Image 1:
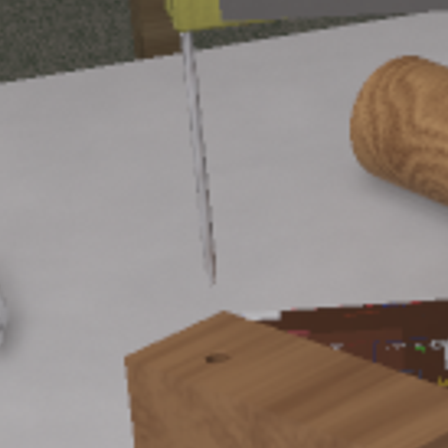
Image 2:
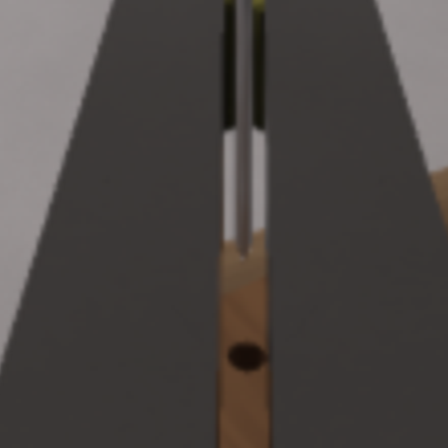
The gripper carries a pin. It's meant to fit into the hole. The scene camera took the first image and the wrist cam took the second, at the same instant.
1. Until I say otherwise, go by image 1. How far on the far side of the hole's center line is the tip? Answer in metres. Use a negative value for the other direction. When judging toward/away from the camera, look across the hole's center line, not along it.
-0.0004
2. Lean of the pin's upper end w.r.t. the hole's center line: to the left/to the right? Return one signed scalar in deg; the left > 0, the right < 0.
0.0
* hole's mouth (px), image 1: (217, 357)
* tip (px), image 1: (212, 285)
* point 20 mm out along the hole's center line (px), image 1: (206, 244)
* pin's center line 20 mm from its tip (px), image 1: (200, 170)
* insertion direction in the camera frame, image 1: [0.04, 0.91, 0.42]
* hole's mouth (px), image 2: (247, 356)
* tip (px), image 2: (243, 260)
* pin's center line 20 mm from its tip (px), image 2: (243, 101)
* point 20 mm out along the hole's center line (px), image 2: (247, 205)
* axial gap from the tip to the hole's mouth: 0.0131 m
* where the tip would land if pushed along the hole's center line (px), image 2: (243, 357)
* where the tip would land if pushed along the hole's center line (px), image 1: (219, 358)
